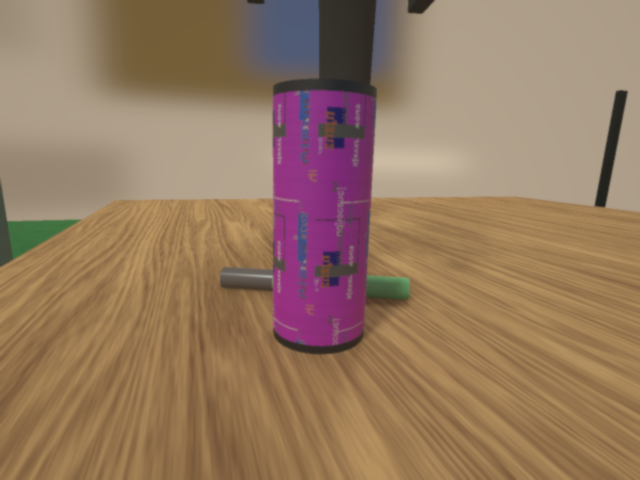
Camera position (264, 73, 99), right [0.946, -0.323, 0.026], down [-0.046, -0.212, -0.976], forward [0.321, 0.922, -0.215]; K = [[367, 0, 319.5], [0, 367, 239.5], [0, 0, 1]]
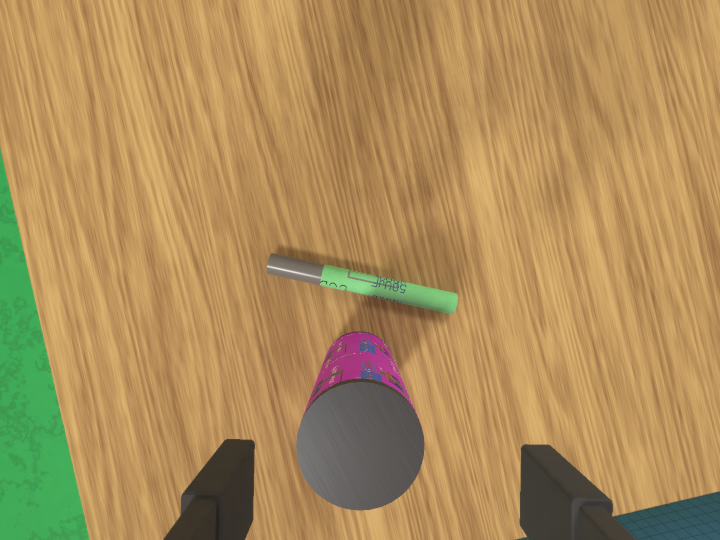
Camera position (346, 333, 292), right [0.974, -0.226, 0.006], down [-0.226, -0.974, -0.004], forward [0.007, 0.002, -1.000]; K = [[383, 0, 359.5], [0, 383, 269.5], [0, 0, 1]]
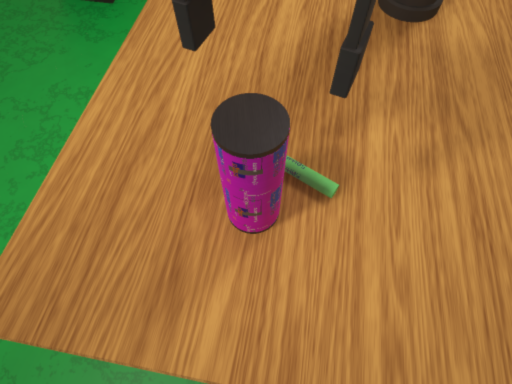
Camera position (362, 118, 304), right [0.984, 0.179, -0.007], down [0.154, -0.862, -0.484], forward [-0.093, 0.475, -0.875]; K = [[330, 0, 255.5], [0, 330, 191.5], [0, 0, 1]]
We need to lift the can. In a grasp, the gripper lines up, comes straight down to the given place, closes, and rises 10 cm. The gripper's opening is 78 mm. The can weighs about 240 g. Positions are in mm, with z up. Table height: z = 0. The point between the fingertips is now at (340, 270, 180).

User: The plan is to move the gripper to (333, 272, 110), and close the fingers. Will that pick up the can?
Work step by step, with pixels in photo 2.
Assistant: Open fingertips: (277, 400) and (440, 403)
Their height above the table: 110 mm
Way in: clear.
The fingers overlap it by 24 mm from their tips.
Width at the pads: 52 mm
Once gripped, the pads press on it head-on.
Weight: about 240 g
Center of mass: (359, 394), 10 mm horizontally from the middle of where it's gripped
The pads can hold that.
Answer: Yes.
